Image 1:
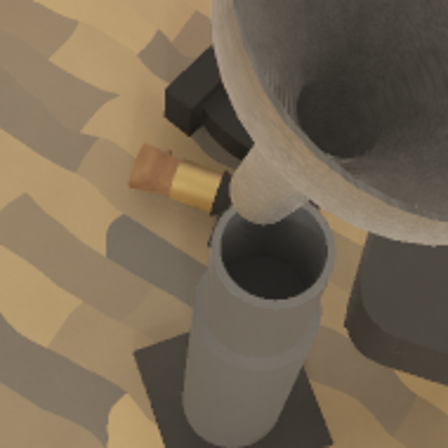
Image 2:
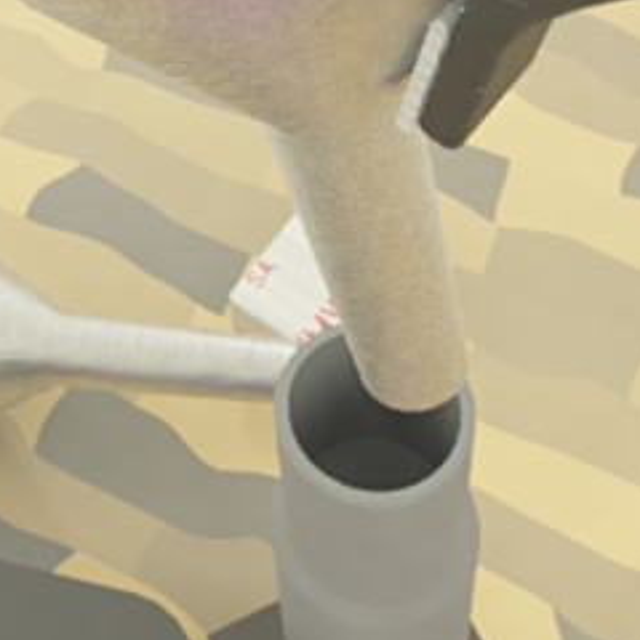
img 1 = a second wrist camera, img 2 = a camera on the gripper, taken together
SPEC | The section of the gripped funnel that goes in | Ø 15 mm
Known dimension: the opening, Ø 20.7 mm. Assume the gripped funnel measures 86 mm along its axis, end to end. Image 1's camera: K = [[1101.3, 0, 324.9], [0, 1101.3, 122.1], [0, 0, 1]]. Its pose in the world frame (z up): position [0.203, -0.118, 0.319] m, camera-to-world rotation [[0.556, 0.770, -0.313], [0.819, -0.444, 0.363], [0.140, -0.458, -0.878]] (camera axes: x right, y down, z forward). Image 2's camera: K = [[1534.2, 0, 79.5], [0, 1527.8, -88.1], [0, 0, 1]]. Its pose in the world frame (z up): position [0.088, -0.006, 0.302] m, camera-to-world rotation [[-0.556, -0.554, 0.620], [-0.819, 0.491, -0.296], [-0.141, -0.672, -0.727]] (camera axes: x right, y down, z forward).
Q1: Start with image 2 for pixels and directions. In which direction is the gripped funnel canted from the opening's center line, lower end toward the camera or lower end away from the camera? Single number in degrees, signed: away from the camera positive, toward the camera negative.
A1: -7
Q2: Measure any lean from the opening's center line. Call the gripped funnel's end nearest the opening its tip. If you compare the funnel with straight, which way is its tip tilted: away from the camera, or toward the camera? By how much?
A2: Toward the camera, 7 degrees
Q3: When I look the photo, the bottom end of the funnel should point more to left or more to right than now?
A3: left
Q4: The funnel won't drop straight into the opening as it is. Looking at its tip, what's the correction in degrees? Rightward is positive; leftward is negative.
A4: -11°
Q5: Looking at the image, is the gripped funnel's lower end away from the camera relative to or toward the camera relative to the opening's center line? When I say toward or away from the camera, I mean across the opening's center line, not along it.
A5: toward
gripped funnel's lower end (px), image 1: (262, 191)
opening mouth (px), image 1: (274, 248)
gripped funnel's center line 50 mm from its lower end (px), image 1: (352, 102)
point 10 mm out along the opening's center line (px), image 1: (279, 228)
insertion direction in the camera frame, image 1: [-0.14, 0.46, 0.88]
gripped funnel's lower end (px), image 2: (414, 362)
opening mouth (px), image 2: (373, 408)
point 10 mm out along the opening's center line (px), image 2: (373, 370)
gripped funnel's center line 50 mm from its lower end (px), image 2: (320, 45)
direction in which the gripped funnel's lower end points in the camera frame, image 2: [0.30, 0.75, 0.59]
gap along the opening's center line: 18 mm
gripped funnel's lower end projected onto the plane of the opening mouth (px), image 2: (411, 433)
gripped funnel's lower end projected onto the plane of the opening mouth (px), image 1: (253, 230)
